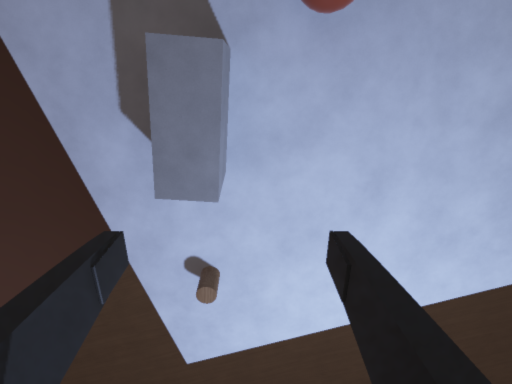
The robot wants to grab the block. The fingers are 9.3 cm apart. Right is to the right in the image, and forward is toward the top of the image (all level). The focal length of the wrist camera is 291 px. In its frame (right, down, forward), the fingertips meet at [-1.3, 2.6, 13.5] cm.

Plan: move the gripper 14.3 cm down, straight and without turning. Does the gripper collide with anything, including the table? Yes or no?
Yes

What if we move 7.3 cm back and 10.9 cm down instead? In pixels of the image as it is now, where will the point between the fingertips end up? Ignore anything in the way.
[239, 250]

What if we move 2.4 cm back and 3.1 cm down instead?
[232, 252]

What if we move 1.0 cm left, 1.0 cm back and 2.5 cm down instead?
[212, 237]

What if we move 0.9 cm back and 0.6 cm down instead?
[229, 256]

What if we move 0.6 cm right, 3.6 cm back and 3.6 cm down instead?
[243, 264]

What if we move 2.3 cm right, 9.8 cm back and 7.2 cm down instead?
[265, 301]

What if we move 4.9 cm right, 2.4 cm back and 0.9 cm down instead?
[323, 275]

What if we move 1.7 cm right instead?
[264, 246]
